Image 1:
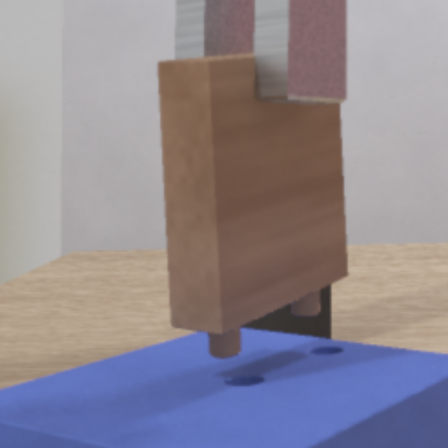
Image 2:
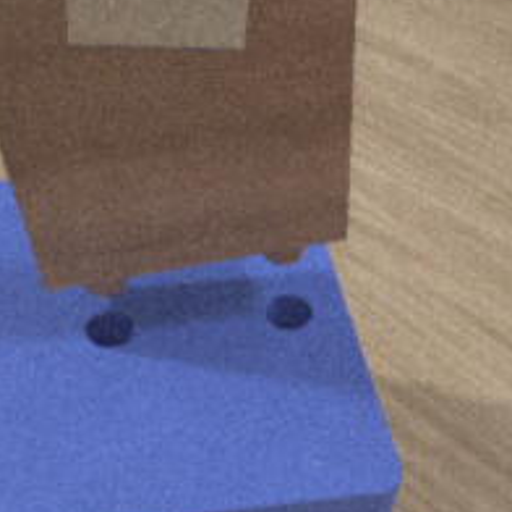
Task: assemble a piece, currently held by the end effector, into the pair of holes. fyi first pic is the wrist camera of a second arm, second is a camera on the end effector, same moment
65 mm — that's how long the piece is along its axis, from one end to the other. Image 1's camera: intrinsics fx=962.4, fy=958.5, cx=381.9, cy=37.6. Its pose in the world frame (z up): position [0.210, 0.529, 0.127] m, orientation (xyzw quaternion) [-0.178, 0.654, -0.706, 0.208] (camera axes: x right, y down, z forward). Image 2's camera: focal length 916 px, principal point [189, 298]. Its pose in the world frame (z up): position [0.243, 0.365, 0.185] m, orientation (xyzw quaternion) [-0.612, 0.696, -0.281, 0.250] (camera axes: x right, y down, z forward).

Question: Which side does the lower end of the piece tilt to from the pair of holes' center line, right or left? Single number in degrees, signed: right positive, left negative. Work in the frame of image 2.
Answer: 5.6
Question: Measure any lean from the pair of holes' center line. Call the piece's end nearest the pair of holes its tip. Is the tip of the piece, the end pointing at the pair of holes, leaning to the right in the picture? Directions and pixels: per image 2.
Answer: Yes
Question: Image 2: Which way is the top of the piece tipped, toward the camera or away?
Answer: toward
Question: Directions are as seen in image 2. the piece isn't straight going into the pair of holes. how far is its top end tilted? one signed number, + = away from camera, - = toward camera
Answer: -2.7°
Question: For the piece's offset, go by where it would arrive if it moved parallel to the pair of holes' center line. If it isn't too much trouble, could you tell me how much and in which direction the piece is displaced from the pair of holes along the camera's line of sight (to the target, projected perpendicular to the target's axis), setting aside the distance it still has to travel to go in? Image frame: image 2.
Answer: 6 mm away from the camera
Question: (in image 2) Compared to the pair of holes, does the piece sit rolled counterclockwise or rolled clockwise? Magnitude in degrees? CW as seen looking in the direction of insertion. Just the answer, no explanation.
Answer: counterclockwise, 0.8°
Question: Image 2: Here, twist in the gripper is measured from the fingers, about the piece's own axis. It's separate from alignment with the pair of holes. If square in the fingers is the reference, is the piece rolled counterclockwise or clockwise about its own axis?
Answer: counterclockwise
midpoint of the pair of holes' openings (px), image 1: [287, 364]
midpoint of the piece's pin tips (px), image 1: [268, 332]
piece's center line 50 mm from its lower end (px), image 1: [257, 118]
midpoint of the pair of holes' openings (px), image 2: [199, 319]
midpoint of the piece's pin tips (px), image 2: [195, 268]
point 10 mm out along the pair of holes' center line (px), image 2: [200, 277]
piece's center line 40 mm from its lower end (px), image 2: [166, 66]
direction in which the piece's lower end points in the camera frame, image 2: [0.10, 0.66, 0.74]
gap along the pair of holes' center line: 7 mm
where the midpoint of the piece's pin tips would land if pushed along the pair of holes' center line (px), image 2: [195, 296]
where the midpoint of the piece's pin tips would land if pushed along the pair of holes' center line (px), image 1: [268, 361]
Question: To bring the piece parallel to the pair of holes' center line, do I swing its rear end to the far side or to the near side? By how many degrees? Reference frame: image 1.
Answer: far side, 5.8°
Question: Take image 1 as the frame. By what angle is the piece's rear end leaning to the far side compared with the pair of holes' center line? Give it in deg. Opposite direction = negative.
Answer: -5.8
